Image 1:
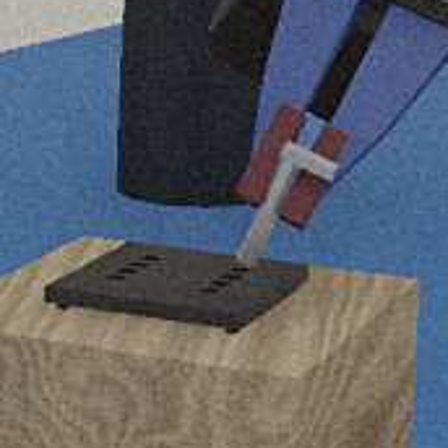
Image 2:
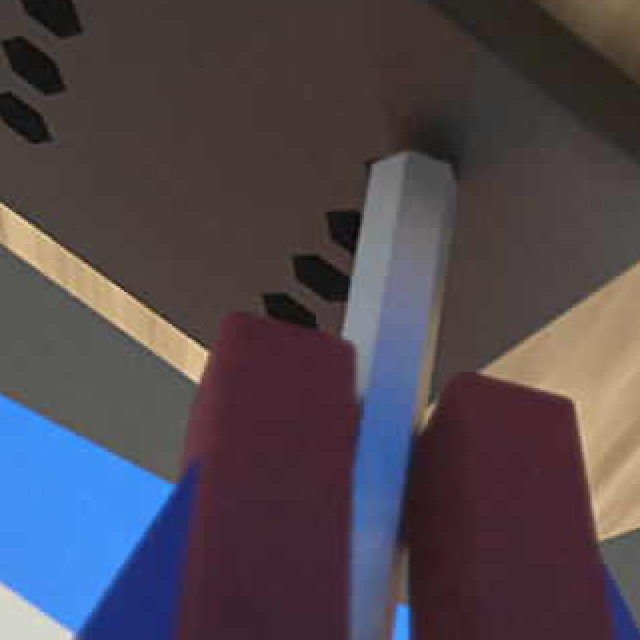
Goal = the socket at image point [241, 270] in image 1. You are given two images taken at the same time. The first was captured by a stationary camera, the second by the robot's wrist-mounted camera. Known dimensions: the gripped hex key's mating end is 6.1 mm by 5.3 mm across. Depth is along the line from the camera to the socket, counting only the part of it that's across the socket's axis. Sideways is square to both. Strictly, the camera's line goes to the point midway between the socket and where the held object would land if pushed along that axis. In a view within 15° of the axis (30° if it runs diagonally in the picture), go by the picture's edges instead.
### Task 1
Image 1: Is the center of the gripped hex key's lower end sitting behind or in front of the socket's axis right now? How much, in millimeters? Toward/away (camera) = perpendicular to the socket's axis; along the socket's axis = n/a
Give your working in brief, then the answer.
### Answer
Image 1: tip at (245, 263), socket at (241, 270)
Image 2: tip at (416, 172), socket at (402, 188)
Let g be the gap along the axis, d the offset away from image 1's camera, and s the offset to the right in image 1
s ≈ 1.2 mm
In image 1 it looks 2.0 mm out along the axis: 0.97 g + 0.25 d = 2.0
In image 2 it looks -1.4 mm out along the axis: 0.82 g - 0.55 d - 0.15 s = -1.4
Solving: g = 1.1 mm, d = 3.8 mm
Final answer: Behind, 3.8 mm
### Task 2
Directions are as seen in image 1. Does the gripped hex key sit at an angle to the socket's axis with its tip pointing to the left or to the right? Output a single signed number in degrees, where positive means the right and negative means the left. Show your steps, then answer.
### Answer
Tip at (245, 263)
30 mm back along its center line: (284, 174)
If it were straight, that would be at (248, 163)
The difference has a component of 36.2 px to the right
At about 3.49 px/mm, that's 36.2 / 3.49 = 10.4 mm
Its rear end leans asin(10.4 / 30) = 20° that way, so its tip points to the left
Final answer: -20
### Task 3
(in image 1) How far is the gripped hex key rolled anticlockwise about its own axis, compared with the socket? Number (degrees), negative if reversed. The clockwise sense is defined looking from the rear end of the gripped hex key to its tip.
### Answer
4
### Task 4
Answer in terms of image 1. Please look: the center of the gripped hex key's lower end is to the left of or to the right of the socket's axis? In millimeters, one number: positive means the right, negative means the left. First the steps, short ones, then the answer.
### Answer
Tip at (245, 263), socket at (241, 270)
Gap along the axis ≈ 1.1 mm
Pushed straight in, it lands at (245, 267)
Its miss has a component of 4.2 px to the right
Scale that way ≈ 3.45 px/mm
Offset = 4.2 / 3.45 = 1.2 mm
Final answer: 1.2
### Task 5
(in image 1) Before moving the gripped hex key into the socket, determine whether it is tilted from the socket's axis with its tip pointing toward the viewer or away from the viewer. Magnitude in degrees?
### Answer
Away, 7°
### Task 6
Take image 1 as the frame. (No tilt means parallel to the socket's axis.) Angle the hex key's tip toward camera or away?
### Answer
toward
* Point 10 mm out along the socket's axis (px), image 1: (242, 236)
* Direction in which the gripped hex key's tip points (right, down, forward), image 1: [-0.34, 0.89, 0.31]
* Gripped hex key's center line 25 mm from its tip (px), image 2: (358, 533)
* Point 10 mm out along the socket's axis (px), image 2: (332, 290)
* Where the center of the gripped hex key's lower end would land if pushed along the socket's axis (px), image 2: (423, 161)
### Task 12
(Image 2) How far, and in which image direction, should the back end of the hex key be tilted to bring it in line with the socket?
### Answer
21° to the left
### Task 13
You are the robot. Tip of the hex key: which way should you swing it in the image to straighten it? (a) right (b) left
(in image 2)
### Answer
a
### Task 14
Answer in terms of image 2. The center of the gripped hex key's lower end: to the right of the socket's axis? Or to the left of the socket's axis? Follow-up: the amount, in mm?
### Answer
Right, 0.2 mm
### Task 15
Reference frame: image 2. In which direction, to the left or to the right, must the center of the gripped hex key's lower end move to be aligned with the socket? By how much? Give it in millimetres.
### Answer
Left, 0.2 mm
